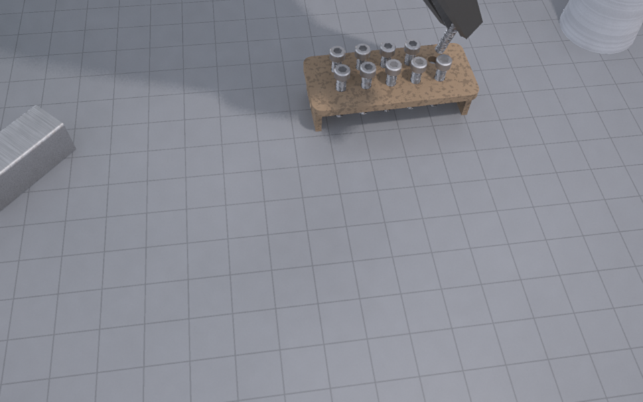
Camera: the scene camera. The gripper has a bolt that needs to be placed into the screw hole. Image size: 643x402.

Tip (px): (439, 49)
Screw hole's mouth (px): (432, 59)
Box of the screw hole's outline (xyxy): [427, 56, 438, 63]
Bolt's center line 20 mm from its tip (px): (454, 26)
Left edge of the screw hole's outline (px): (427, 58)
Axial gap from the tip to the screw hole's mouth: 5.2 mm
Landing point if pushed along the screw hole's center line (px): (437, 57)
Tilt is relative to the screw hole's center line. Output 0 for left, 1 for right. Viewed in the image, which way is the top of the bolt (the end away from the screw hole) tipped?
1
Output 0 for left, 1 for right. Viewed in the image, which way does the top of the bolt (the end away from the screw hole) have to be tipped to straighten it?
0
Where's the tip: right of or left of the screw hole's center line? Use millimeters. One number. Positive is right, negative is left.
2.0
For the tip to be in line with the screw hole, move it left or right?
Left
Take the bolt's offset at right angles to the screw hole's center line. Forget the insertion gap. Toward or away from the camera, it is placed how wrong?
Too far away from the camera
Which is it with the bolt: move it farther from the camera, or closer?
Move it closer to the camera, 2.4 mm.
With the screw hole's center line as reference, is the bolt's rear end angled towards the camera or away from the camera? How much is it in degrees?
Towards, 11°
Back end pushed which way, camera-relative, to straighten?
Away from the camera.
